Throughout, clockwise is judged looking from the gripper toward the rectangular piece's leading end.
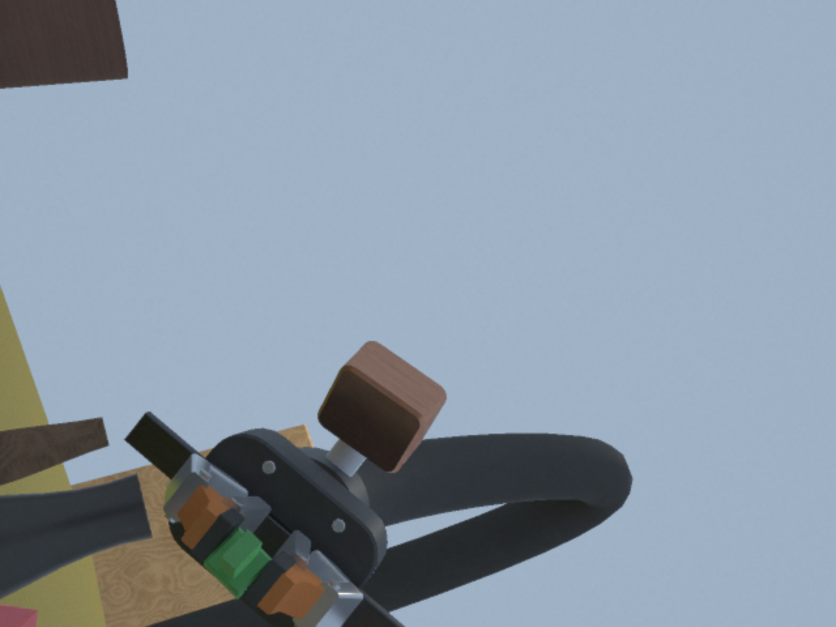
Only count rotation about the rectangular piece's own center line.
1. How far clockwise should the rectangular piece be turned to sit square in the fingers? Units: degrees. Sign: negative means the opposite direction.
+4
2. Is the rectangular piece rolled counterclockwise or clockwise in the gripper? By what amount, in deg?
4° counterclockwise
